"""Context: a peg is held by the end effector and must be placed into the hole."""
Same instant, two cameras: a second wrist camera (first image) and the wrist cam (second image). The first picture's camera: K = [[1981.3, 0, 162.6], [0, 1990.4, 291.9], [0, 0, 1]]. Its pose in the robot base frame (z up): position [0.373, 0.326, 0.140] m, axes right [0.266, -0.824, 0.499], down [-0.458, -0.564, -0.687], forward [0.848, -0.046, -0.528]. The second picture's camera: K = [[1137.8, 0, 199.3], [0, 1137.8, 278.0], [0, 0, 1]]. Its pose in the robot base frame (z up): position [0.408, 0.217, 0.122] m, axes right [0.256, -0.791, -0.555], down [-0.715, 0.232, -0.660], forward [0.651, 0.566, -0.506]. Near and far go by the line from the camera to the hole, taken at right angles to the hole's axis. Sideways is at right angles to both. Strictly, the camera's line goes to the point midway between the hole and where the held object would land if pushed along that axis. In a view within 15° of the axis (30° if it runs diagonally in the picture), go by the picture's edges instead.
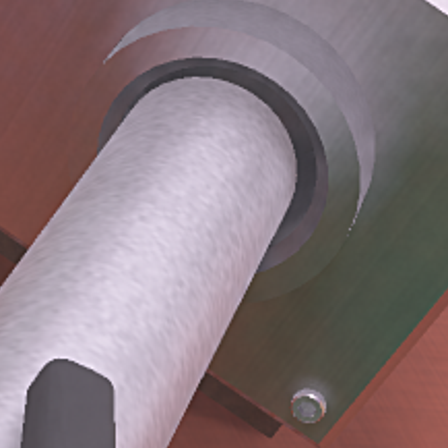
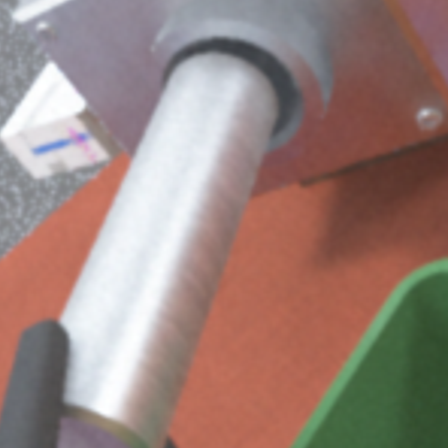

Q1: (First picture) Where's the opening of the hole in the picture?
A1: [211, 170]
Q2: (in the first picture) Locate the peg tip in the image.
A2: [209, 158]
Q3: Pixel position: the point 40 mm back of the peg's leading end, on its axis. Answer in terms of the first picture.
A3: [102, 333]
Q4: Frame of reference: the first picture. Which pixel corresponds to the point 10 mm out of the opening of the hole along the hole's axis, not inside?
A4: [187, 208]
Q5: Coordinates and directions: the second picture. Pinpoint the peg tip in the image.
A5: [224, 95]
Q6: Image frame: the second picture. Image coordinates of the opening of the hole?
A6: [232, 98]
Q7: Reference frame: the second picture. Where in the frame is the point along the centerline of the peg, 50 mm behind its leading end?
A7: [143, 300]
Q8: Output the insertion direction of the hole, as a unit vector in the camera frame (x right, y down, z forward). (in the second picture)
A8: [0.26, -0.71, 0.65]
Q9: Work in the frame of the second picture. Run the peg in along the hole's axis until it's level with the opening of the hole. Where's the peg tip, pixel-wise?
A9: [224, 95]
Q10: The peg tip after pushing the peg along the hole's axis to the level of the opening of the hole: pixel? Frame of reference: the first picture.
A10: [209, 158]
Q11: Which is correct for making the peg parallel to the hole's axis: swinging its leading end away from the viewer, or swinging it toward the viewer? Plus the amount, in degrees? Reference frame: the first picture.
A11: Toward, 0.1°
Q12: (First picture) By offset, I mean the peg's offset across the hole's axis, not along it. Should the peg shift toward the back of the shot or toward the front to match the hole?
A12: Toward the back
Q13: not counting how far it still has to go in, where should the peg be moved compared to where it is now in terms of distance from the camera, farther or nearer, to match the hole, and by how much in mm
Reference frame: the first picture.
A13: farther, 1.2 mm
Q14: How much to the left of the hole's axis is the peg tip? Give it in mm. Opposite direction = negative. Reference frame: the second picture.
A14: +1.4
